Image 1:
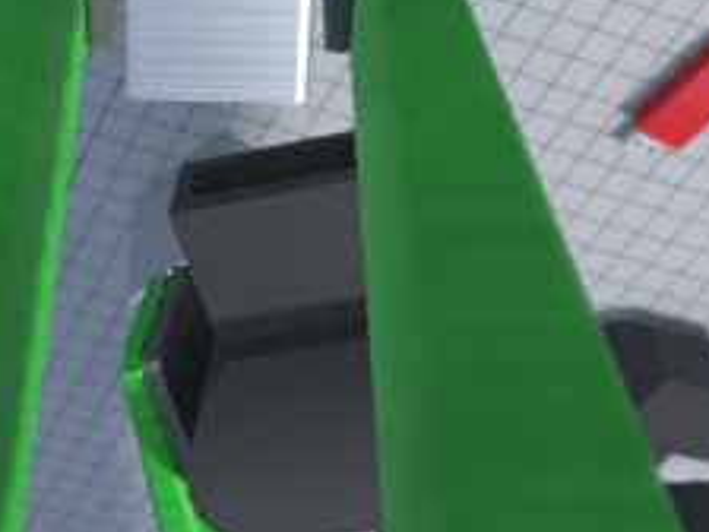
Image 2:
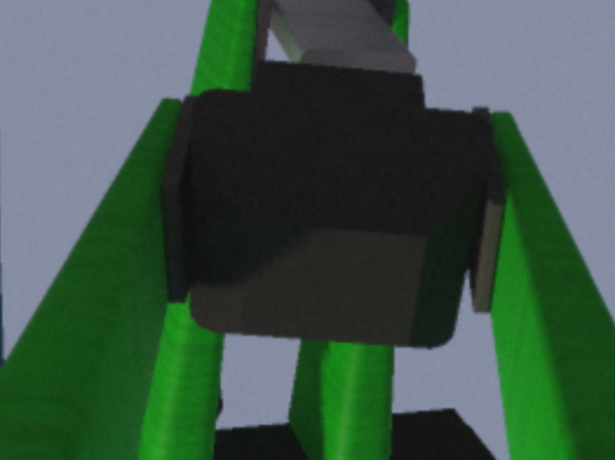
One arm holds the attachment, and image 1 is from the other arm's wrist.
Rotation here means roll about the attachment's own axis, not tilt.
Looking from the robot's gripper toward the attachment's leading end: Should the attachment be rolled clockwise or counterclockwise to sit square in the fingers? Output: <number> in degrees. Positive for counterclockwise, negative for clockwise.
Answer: 3
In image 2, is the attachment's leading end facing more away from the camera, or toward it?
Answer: away
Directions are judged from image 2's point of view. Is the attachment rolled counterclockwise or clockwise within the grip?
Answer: clockwise
